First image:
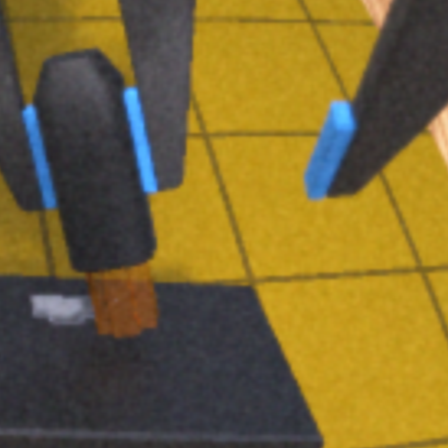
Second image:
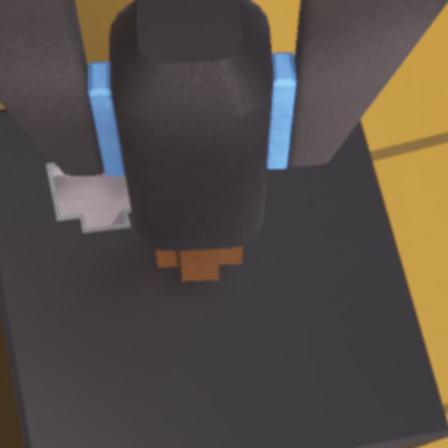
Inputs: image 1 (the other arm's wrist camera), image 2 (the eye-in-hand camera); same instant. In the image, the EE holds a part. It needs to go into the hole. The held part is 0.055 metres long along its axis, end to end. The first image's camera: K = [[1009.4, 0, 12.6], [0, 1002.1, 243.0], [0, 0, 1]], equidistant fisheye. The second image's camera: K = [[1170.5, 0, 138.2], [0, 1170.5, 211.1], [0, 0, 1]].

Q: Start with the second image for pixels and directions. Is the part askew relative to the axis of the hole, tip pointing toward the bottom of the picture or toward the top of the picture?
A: Down
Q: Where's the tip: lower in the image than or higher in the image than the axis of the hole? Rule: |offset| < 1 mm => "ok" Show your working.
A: Tip at (198, 244), hole at (97, 187)
Gap along the axis ≈ 3.2 mm
Pushed straight in, it lands at (192, 251)
Its miss has a component of 55.6 px toward the bottom of the picture
Scale that way ≈ 6.6 px/mm
Offset = 55.6 / 6.6 = 8.4 mm
=> Lower
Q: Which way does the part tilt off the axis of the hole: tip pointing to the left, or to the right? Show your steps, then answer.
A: Tip at (198, 244)
50 mm back along its center line: (190, 50)
If it were straight, that would be at (348, 86)
The difference has a component of 148.7 px to the left
At about 9.38 px/mm, that's 148.7 / 9.38 = 15.9 mm
Its back end leans asin(15.9 / 50) = 19° that way, so its tip points to the right
=> Right
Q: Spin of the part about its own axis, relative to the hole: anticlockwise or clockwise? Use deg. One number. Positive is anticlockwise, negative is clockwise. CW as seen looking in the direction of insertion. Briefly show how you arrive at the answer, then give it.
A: Across its tip, its midline runs from (157, 246) to (240, 242)
Matched to the hole, that would run from (158, 253) to (239, 235)
So it's rolled about 12° clockwise
=> -12
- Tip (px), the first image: (129, 324)
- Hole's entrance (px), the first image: (64, 306)
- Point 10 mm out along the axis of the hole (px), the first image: (69, 264)
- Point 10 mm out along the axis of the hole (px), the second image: (114, 160)
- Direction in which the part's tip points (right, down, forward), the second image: [0.06, 0.42, 0.91]
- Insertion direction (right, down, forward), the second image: [-0.26, 0.34, 0.90]
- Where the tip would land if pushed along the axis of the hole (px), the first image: (127, 337)
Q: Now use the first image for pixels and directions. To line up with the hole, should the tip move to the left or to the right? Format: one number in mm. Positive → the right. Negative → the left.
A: -13.5
